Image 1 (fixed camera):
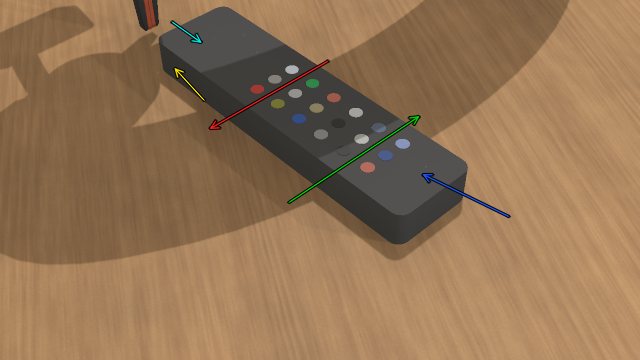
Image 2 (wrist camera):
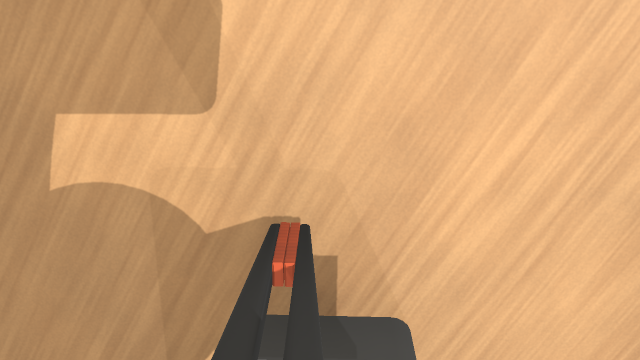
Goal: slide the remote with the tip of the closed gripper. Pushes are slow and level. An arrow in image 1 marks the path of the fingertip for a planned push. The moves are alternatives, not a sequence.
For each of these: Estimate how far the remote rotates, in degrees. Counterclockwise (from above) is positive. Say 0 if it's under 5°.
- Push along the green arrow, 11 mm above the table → 36
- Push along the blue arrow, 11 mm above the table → 0
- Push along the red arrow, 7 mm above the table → 39
